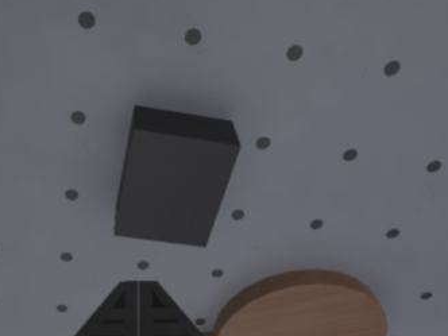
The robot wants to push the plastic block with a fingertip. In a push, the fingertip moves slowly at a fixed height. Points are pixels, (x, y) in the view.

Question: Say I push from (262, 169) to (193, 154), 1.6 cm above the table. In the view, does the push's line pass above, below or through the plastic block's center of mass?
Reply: Above it

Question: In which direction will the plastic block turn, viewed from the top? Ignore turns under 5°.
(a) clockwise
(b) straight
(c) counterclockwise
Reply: c
